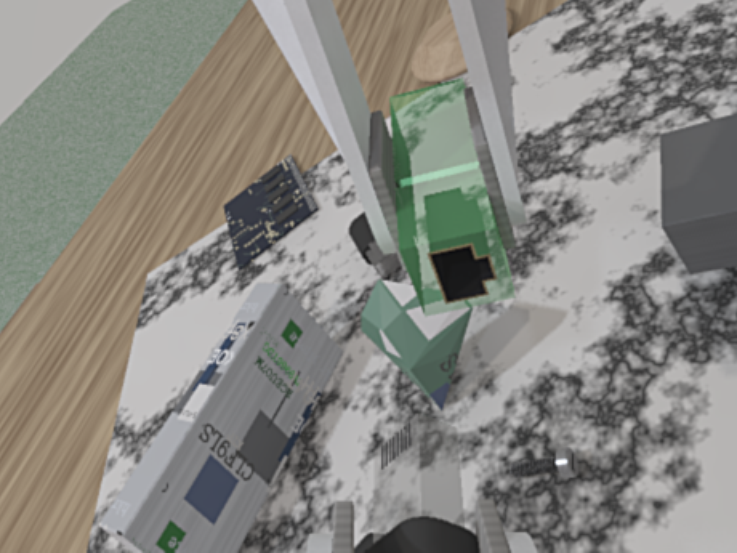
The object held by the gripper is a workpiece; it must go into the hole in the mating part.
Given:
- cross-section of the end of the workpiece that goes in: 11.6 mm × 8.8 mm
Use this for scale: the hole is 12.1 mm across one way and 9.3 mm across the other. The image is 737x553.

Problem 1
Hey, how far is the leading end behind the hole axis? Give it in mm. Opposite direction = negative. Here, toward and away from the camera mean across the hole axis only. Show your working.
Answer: Leading end at (415, 438), hole at (458, 274)
Gap along the axis ≈ 27.8 mm
Pushed straight in, it lands at (405, 291)
Its miss has a component of 12.7 px away from the viewer
Scale that way ≈ 4.1 px/mm
Offset = 12.7 / 4.1 = 3.1 mm
Answer: 3.1
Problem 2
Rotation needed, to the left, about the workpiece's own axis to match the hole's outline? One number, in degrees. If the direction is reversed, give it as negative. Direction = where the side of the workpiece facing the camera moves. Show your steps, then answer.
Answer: Across its leading end, its midline runs from (389, 428) to (440, 448)
Matched to the hole, that would run from (385, 442) to (444, 434)
So it's rolled about 49° to the right
Answer: 49
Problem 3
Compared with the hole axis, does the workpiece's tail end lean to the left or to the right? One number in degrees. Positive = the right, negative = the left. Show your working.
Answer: Leading end at (415, 438)
10 mm back along its center line: (417, 508)
If it were straight, that would be at (419, 507)
The difference has a component of 2.8 px to the left
At about 7.47 px/mm, that's 2.8 / 7.47 = 0.4 mm
Its tail end leans asin(0.4 / 10) = 2° that way, so its leading end points to the right
Answer: -2
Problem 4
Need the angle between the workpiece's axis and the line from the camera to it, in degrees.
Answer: 59°
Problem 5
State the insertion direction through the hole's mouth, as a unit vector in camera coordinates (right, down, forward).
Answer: [0.01, -0.52, 0.85]
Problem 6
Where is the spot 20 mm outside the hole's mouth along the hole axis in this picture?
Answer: (473, 373)
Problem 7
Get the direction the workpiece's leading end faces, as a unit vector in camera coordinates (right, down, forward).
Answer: [0.04, -0.55, 0.83]
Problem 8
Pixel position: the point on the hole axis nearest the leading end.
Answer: (480, 420)
